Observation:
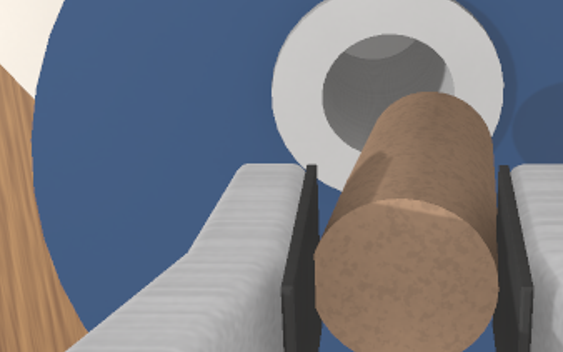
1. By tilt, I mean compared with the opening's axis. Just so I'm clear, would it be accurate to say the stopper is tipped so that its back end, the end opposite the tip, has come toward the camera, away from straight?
Yes

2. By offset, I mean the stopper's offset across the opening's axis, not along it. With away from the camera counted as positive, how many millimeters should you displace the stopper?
-2.9 mm

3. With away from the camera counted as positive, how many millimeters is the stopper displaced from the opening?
2.9 mm

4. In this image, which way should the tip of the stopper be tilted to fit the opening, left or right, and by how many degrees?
Left, 9 degrees

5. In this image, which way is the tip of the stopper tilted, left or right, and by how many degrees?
Right, 9 degrees

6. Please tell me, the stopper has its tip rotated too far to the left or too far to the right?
Too far to the right.

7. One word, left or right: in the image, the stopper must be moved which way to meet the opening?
left

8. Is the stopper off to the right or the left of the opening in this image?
The right
